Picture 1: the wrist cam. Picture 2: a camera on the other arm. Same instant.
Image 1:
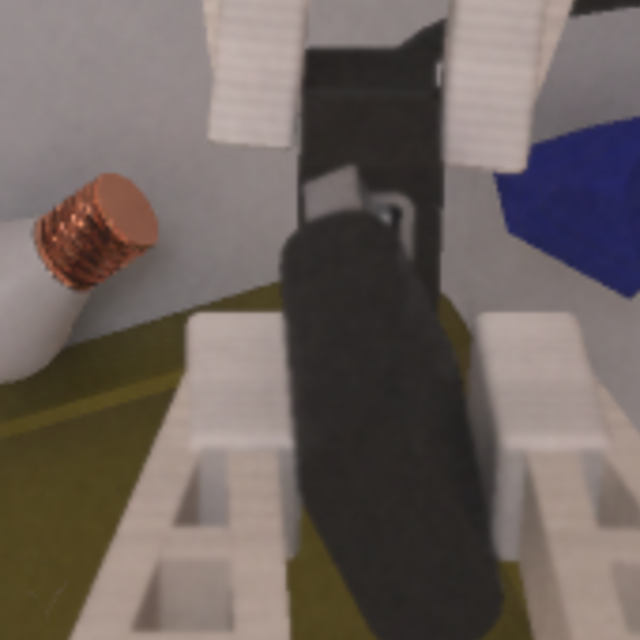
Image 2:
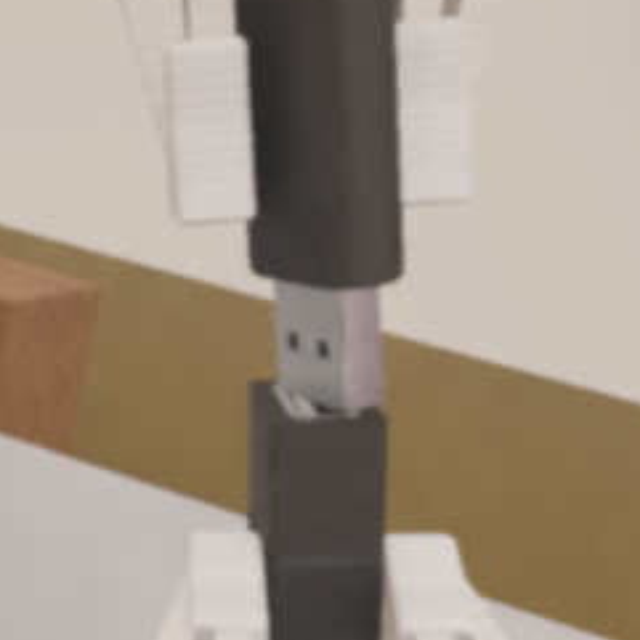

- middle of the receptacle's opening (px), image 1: (368, 273)
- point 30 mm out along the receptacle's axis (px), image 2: (320, 92)
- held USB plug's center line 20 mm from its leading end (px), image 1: (377, 372)
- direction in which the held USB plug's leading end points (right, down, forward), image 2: [0.08, 0.96, 0.27]
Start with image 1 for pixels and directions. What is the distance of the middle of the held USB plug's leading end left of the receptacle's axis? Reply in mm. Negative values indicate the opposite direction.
0.7
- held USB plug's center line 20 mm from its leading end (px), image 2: (320, 192)
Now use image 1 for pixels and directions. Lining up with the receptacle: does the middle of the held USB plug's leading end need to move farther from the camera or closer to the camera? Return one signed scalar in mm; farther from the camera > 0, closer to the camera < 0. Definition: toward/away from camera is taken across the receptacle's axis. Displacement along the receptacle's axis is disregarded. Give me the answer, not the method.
4.1
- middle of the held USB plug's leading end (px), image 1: (358, 234)
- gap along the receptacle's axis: 1.1 mm
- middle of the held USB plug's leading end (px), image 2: (330, 398)
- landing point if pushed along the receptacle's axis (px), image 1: (358, 227)
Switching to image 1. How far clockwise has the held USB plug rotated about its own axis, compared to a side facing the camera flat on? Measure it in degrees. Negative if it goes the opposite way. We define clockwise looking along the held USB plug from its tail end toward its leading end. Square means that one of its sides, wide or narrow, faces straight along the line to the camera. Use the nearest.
-16
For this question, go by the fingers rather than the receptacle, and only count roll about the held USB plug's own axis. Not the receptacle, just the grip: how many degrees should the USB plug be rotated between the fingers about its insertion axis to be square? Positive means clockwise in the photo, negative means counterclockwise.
25°
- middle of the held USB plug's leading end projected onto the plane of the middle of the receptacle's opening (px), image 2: (330, 409)
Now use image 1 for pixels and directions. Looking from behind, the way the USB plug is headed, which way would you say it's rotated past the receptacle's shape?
Counterclockwise.
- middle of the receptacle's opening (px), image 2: (315, 400)
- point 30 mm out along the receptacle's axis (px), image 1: (370, 490)
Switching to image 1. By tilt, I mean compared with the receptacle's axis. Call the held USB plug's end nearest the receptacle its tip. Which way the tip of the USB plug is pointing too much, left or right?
It points too much to the left.
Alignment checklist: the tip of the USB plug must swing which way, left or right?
right
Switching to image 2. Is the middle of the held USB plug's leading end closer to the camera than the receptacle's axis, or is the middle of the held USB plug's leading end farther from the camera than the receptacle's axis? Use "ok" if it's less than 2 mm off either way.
closer
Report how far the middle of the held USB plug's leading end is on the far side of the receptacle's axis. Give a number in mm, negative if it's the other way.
-3.9
